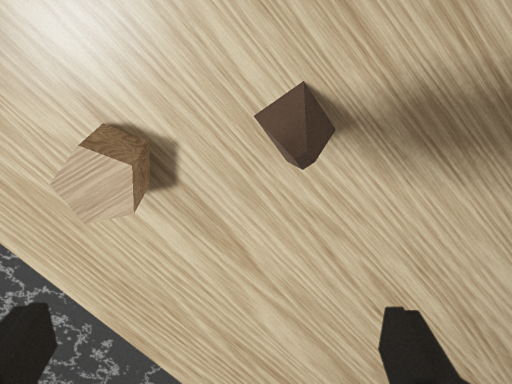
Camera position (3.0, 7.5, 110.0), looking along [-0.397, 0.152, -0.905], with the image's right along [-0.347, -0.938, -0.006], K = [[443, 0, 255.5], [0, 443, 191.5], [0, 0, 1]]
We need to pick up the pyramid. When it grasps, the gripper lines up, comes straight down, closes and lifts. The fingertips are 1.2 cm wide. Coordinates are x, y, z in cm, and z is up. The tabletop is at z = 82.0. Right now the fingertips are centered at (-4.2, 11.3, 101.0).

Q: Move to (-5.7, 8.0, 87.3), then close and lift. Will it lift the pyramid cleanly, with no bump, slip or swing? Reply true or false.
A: true

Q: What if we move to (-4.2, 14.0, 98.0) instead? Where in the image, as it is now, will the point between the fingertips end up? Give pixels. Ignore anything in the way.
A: (149, 285)

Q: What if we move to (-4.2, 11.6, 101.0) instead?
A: (206, 327)

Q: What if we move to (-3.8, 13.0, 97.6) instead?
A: (174, 259)

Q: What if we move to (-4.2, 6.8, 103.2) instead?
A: (412, 344)

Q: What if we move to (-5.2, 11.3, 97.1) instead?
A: (236, 267)

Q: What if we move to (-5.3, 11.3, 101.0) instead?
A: (231, 354)
